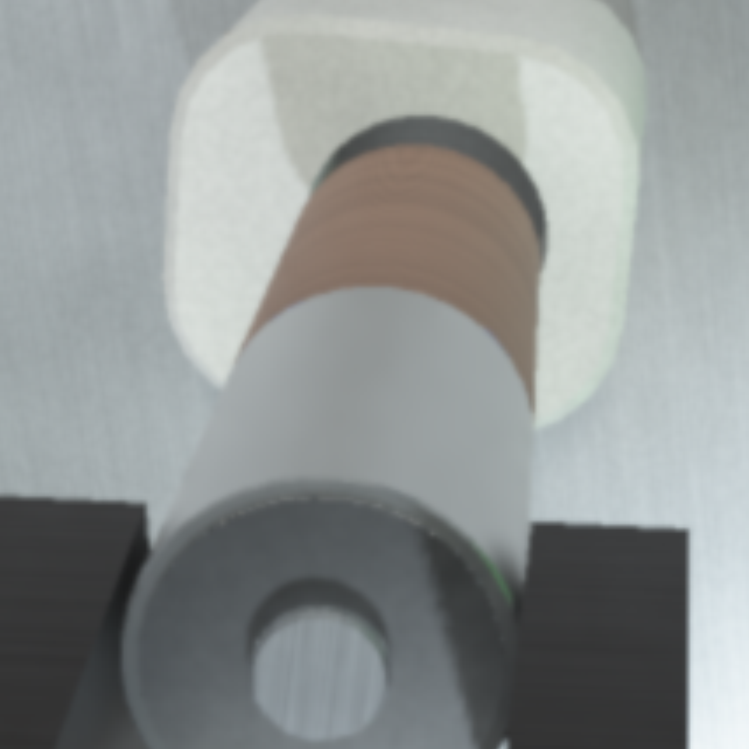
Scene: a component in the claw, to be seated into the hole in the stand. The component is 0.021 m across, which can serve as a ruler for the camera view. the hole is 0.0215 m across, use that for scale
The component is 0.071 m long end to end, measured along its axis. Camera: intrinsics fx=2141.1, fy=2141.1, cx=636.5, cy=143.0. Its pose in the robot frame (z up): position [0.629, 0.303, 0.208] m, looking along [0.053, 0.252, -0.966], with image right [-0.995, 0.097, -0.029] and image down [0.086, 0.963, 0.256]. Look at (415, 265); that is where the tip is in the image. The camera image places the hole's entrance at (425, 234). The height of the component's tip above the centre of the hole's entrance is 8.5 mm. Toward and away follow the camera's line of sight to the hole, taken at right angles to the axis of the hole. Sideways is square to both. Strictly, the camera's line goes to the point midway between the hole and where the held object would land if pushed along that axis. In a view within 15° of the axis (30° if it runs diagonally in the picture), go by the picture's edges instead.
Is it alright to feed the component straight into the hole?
Not yet. Swing the component's tail end 3° to the left and 2° away from the viewer, pivoting on its tip. Then slide it straight in.

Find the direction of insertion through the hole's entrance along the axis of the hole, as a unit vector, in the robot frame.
[0.00, 0.00, -1.00]

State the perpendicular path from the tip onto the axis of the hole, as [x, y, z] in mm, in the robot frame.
[0.2, -0.1, 0.0]
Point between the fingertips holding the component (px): (346, 610)
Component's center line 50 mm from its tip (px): (358, 509)
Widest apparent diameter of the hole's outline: 246 px
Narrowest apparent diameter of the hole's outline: 232 px
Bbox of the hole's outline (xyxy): [303, 115, 548, 349]
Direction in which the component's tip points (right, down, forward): [-0.03, -0.24, 0.97]
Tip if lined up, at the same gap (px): (412, 264)
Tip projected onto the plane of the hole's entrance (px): (427, 235)
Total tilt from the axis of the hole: 4°
